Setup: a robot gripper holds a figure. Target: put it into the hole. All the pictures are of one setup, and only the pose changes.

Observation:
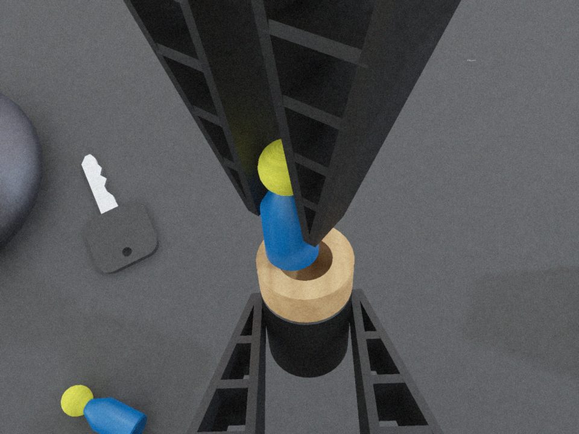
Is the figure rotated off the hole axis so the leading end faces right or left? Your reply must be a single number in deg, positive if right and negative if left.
0
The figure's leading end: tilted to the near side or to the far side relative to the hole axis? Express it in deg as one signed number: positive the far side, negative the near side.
0
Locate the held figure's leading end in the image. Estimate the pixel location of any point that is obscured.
[292, 250]
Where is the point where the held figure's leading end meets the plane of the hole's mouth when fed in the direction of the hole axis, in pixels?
[292, 250]
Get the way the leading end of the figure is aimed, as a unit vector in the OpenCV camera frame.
[0.05, 0.66, 0.75]

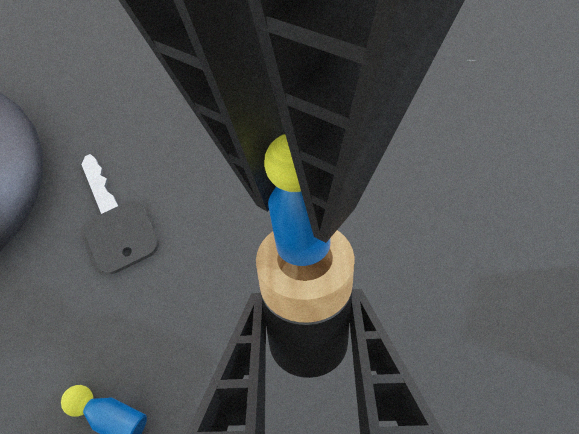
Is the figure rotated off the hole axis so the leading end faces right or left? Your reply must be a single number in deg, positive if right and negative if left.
2
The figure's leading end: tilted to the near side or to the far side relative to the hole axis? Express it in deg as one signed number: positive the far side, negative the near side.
3
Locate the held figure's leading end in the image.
[303, 244]
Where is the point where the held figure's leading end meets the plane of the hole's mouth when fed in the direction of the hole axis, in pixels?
[303, 252]
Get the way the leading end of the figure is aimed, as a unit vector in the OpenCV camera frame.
[0.09, 0.63, 0.78]

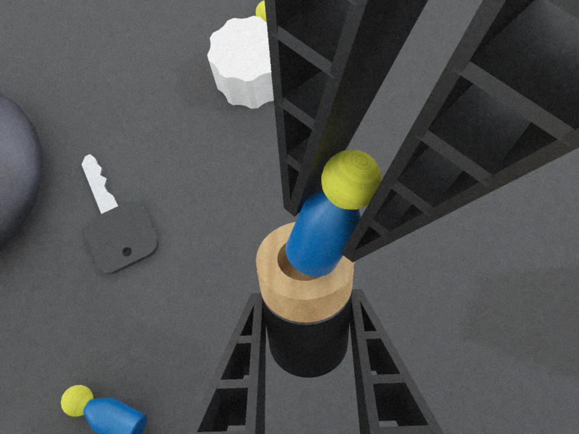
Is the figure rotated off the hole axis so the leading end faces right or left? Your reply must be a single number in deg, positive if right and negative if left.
-17
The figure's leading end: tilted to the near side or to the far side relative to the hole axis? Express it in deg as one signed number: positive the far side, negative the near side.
5
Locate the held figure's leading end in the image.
[311, 253]
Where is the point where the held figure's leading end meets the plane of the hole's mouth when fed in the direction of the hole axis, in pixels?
[311, 260]
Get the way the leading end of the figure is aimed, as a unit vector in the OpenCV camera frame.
[-0.25, 0.57, 0.78]

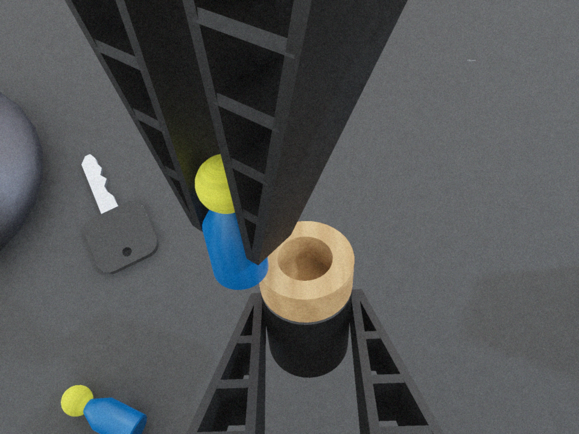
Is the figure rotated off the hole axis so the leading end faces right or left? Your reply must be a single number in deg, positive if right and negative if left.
0
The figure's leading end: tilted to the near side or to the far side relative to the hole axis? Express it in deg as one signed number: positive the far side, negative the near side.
0
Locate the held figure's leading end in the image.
[241, 268]
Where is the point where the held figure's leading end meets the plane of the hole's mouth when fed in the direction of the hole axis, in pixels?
[242, 272]
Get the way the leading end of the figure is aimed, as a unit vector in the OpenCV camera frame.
[0.04, 0.67, 0.75]

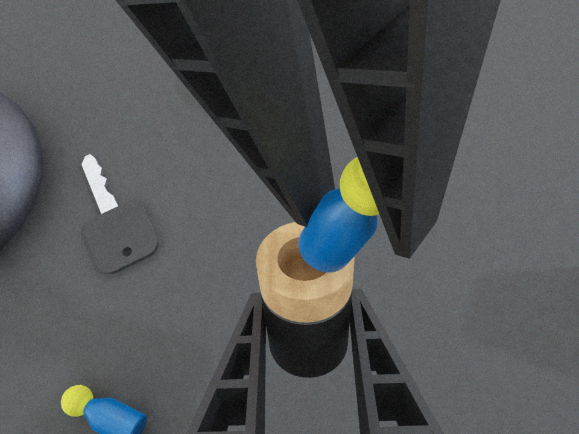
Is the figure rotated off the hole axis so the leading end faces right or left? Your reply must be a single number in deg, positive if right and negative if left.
-18
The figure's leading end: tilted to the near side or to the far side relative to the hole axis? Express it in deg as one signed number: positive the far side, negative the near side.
12
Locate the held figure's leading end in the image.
[324, 247]
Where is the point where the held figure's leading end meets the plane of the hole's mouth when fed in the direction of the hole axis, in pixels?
[324, 259]
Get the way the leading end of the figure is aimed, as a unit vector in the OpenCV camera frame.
[-0.26, 0.48, 0.84]

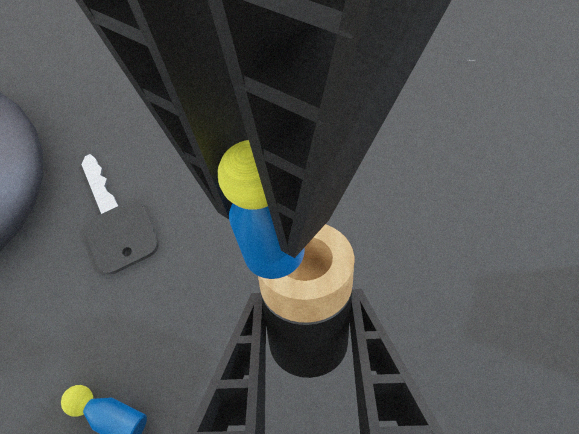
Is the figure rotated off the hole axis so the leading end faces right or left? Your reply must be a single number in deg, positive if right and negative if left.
4
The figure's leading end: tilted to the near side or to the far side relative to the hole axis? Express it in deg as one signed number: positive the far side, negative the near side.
9
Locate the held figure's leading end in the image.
[274, 252]
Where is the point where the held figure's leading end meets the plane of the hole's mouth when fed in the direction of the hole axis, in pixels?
[278, 286]
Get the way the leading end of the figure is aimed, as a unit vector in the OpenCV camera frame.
[0.11, 0.53, 0.84]

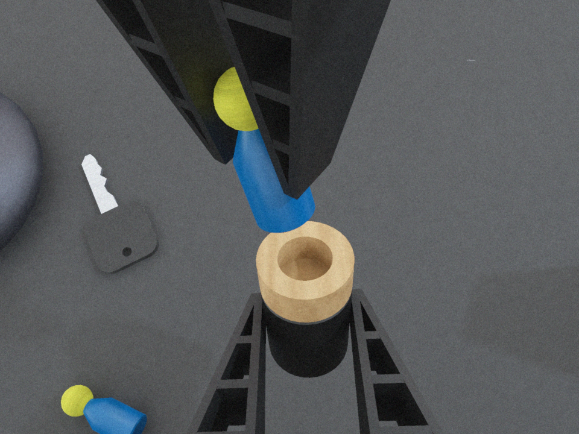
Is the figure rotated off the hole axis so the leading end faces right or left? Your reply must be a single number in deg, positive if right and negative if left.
12
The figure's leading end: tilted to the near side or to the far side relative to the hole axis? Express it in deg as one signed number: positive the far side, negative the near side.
-10
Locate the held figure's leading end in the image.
[285, 214]
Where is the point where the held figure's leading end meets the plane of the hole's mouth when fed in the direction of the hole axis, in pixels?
[289, 264]
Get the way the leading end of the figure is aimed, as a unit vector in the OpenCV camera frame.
[0.26, 0.75, 0.60]

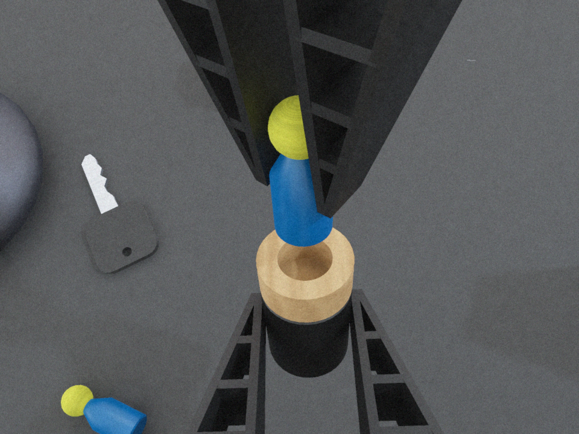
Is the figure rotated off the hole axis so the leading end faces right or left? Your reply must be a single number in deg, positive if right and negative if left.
0
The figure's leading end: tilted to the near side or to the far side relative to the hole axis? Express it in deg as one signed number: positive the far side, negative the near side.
0
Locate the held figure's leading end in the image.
[303, 225]
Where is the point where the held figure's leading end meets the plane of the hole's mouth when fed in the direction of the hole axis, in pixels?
[304, 257]
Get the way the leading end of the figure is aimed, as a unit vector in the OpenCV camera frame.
[0.05, 0.66, 0.75]
